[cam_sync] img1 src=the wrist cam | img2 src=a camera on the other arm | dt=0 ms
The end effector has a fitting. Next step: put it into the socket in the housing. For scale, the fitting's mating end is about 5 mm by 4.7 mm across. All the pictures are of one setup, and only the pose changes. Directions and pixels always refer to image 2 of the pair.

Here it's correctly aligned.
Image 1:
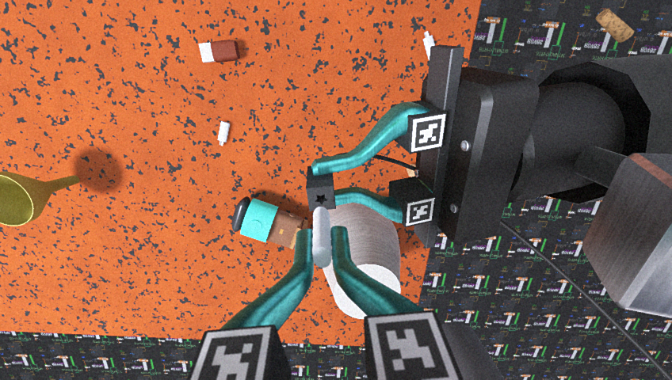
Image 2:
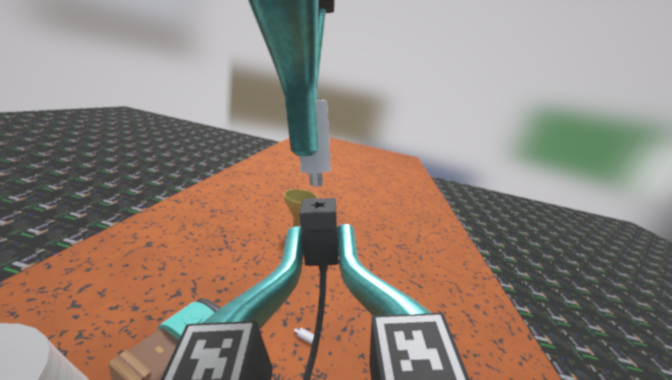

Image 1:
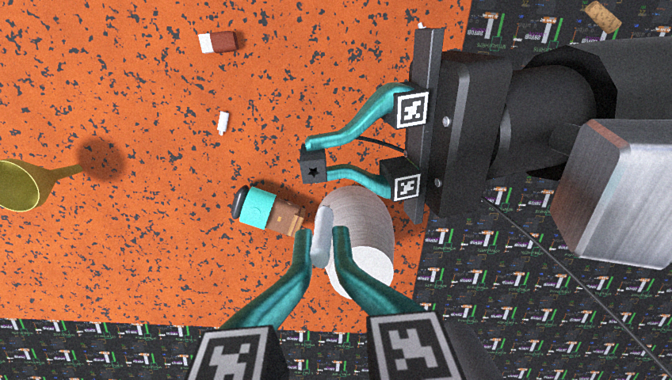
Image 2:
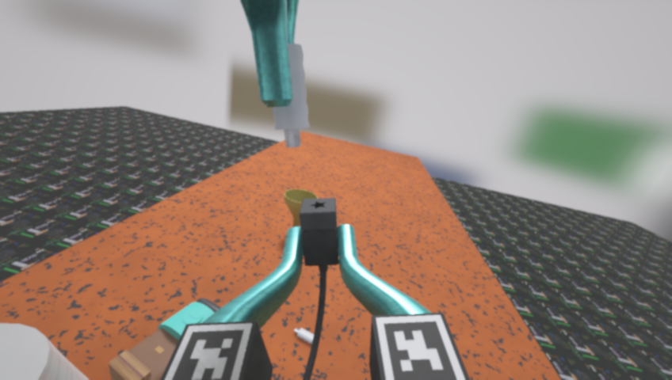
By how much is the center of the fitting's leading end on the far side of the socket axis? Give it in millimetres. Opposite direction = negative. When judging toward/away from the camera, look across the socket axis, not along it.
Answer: -4.7
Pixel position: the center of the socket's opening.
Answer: [318, 204]
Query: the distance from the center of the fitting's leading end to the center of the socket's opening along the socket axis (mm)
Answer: 23.4

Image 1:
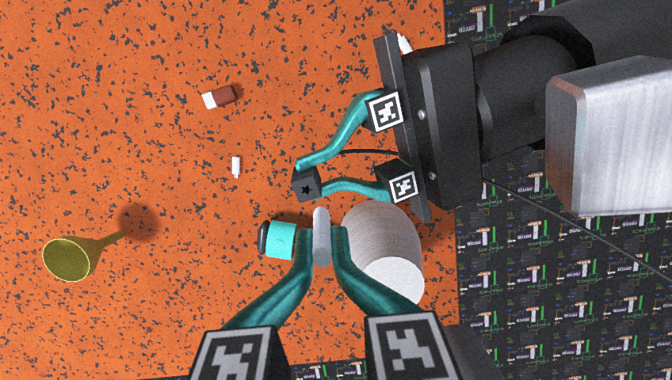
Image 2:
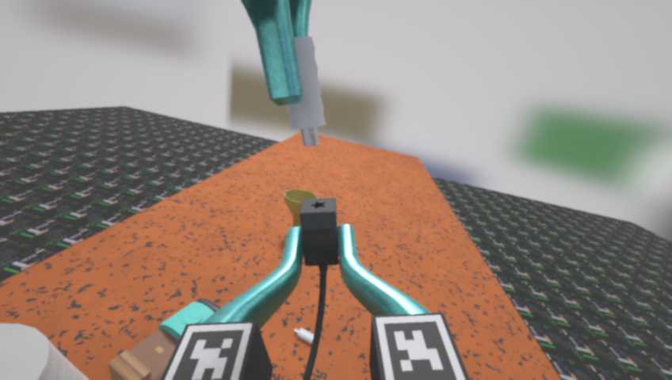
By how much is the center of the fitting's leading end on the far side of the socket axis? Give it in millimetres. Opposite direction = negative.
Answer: -7.9
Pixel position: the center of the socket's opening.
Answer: [318, 204]
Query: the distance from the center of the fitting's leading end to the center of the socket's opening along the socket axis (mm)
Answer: 24.1

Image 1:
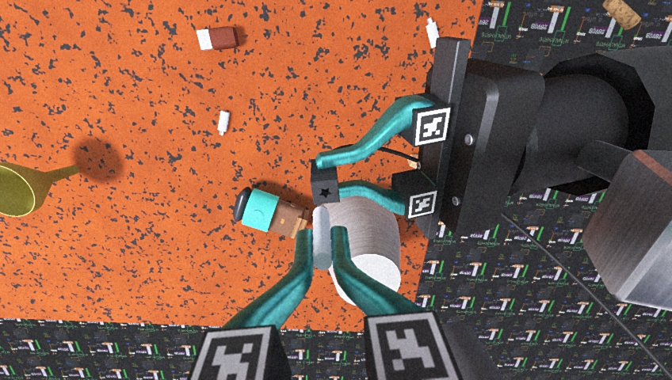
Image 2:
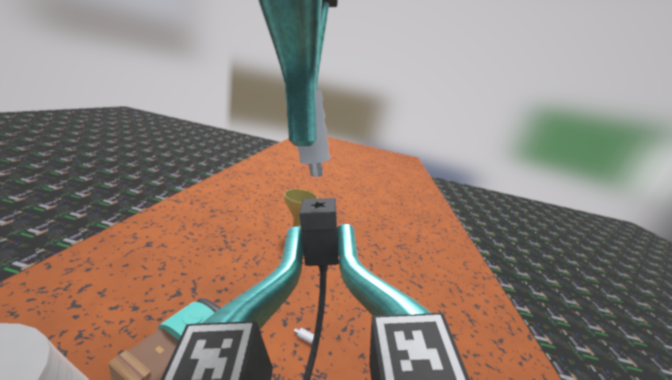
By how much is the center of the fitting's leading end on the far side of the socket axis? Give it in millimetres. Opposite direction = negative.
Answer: 2.2
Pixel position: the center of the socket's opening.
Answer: [318, 204]
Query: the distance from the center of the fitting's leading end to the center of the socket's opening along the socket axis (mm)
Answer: 10.7
